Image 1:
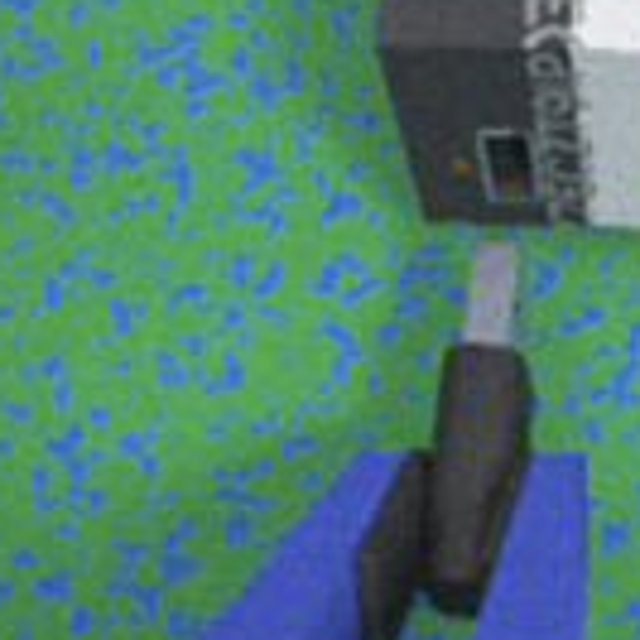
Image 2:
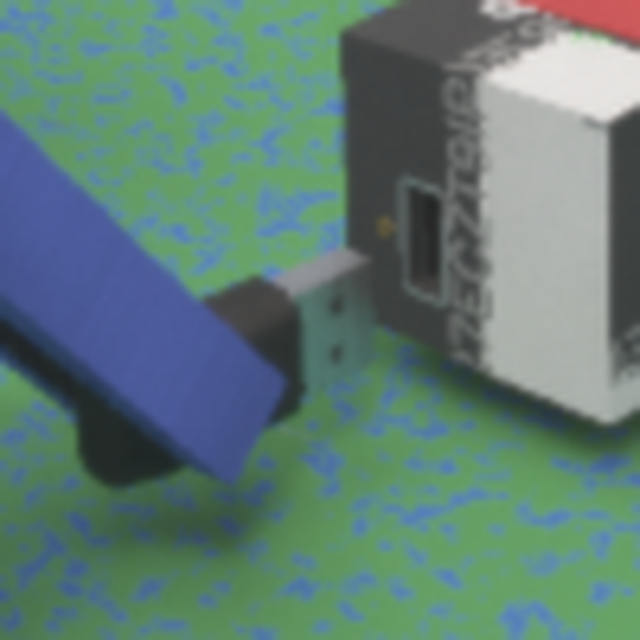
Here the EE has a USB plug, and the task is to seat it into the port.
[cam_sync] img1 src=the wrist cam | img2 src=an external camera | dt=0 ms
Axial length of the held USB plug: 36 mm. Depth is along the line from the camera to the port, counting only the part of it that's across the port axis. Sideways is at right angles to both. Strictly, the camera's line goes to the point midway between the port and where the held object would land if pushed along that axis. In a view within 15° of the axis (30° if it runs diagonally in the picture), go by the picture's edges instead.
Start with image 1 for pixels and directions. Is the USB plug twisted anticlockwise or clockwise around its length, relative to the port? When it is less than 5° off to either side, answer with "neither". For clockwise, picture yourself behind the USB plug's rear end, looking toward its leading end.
neither
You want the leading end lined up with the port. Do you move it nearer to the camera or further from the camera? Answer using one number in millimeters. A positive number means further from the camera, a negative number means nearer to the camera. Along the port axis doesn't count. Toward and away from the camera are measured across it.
-3.5
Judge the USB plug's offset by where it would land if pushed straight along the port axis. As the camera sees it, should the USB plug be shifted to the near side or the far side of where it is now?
the near side
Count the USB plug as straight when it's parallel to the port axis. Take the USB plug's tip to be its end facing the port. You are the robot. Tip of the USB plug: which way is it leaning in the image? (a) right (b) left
a
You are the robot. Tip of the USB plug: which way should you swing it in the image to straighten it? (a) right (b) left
b
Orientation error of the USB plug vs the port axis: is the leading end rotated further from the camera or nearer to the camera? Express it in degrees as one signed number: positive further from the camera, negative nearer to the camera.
1
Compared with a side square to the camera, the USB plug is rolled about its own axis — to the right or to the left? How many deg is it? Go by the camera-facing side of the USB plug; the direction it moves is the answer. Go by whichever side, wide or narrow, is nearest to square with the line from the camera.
11° left
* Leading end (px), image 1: (504, 269)
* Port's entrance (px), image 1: (511, 166)
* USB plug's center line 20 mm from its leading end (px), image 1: (482, 444)
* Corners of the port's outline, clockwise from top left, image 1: (481, 134), (528, 135), (538, 197), (494, 196)
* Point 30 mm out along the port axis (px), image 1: (497, 431)
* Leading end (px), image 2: (358, 305)
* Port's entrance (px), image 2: (424, 241)
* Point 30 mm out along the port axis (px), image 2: (233, 348)
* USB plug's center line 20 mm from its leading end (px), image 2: (219, 370)
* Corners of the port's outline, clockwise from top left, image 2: (404, 182), (440, 195), (443, 301), (408, 286)
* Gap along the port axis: 10.3 mm
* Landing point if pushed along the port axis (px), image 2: (421, 269)
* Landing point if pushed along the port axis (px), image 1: (509, 183)
